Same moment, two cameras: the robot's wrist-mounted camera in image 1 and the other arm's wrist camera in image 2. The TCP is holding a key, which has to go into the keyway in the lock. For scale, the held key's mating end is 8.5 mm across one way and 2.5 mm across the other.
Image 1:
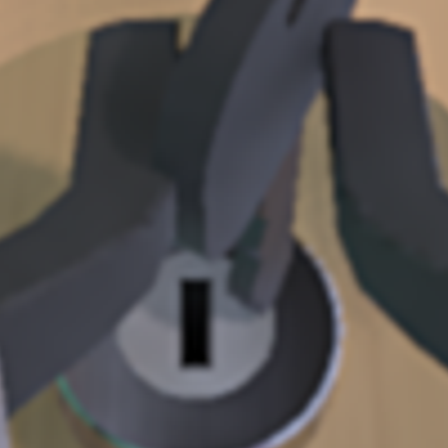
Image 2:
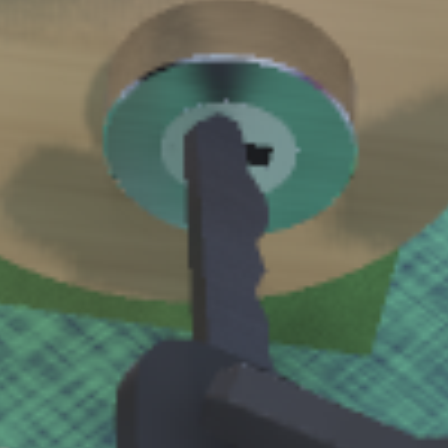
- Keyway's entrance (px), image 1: (195,323)
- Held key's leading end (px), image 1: (258,300)
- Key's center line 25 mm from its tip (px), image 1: (264,182)
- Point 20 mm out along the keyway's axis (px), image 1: (198,219)
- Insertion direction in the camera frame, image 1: [-0.03, 0.55, 0.84]
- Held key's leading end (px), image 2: (222,124)
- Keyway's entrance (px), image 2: (228,151)
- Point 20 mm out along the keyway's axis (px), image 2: (224,292)
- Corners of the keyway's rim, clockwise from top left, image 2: (187,135), (273,146), (268,167), (184,155)
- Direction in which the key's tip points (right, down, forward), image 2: [0.07, -0.62, 0.78]
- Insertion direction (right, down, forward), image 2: [0.14, -0.59, 0.79]
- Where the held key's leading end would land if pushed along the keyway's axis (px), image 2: (222,111)
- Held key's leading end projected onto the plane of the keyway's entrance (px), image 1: (257,309)

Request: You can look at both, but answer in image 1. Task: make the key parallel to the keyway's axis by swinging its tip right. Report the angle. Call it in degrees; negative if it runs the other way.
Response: -1

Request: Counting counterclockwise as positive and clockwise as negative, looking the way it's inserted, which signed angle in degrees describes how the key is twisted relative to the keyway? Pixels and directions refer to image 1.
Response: -27°

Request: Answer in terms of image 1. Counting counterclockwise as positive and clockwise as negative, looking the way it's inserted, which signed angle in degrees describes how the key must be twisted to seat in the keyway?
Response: 27°

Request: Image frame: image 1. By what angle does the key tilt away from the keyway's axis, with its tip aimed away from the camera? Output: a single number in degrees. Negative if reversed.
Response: +5

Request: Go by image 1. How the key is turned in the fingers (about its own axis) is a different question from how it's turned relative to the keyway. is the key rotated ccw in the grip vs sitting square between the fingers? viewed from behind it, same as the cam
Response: no

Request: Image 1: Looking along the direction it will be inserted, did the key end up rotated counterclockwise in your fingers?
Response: No

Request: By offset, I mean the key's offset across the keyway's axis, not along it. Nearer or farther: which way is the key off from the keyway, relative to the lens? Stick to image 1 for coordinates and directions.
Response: Farther

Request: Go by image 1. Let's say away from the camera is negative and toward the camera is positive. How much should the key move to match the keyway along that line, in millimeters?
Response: +1.8 mm
